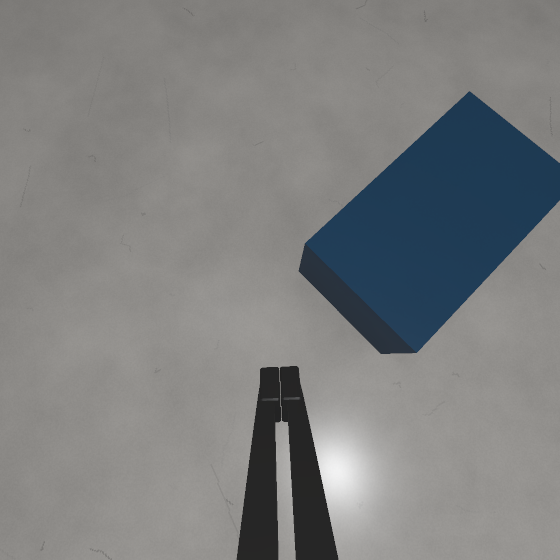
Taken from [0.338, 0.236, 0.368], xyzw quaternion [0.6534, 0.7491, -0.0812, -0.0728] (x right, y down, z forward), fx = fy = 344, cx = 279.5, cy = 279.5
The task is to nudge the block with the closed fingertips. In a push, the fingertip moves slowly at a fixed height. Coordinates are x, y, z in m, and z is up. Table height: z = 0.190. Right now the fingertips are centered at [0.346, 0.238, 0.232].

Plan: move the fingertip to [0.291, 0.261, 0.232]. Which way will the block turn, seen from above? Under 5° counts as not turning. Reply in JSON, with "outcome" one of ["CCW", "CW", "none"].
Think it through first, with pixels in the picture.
The push goes from [279, 377] to [354, 248].
In the picture, it goes mostly up.
The center of mass is at [422, 230]. Projected to the push's height, it's at [440, 214].
The push's line passes left of the center of mass.
Pushing up, left of the center of mass, turns it clockwise.
Answer: {"outcome": "CW"}
